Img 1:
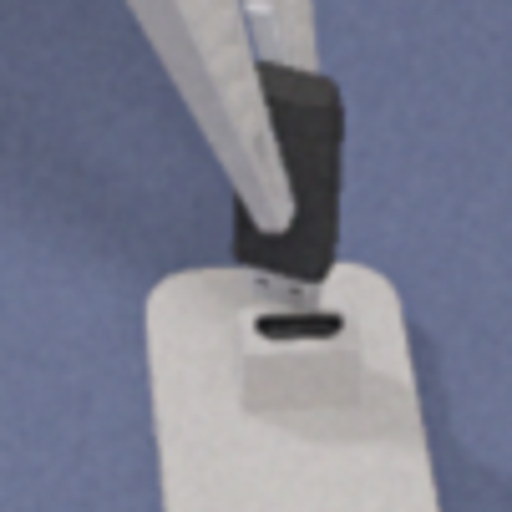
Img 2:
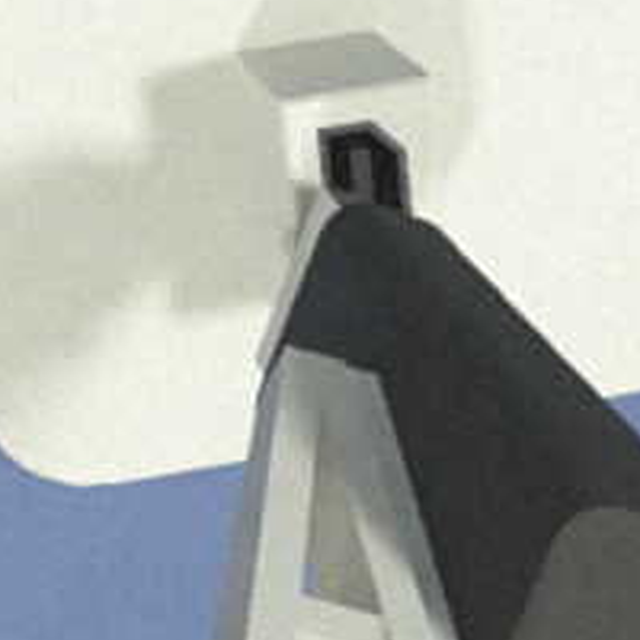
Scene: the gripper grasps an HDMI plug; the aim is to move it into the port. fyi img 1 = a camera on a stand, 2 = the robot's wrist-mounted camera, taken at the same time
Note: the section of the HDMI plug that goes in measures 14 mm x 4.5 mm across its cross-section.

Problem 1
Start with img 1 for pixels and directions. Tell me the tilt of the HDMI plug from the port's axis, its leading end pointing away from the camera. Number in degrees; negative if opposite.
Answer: 0
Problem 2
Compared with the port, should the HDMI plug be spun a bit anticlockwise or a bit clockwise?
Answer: anticlockwise
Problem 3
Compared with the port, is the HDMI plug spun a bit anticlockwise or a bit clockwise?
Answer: clockwise
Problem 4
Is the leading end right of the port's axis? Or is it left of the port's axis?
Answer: left
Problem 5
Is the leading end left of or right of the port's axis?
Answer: left
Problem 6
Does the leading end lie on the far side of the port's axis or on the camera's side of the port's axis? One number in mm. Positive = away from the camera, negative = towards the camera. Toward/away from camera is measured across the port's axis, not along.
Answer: 5
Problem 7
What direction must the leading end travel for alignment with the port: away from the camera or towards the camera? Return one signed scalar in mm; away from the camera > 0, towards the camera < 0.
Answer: -5
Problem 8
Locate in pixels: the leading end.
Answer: [283, 295]
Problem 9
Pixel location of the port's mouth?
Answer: [299, 327]
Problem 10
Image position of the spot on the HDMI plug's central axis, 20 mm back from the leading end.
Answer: [286, 213]
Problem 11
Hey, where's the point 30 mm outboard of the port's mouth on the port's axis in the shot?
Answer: [306, 203]
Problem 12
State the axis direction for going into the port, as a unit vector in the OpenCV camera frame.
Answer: [-0.01, 0.79, 0.61]
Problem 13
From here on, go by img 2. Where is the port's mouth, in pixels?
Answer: [369, 224]
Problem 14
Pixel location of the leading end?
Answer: [314, 280]
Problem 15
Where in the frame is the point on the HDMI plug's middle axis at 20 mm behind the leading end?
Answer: [398, 395]
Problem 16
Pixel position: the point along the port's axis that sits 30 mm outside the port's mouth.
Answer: [518, 389]
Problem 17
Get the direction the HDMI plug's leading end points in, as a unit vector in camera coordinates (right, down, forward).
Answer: [-0.08, -0.25, 0.96]
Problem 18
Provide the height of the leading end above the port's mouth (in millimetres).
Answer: 3
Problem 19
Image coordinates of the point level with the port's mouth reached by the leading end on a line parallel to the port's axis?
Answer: [304, 266]
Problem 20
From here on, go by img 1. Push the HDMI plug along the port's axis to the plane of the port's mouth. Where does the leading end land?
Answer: [282, 306]
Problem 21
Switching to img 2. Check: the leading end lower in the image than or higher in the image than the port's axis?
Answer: lower
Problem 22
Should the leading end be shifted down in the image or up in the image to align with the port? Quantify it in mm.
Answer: 3 mm up
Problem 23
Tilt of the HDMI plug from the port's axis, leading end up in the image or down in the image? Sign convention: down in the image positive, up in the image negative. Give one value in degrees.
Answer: -1
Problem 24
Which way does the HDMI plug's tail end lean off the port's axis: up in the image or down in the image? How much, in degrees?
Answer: 1 deg down
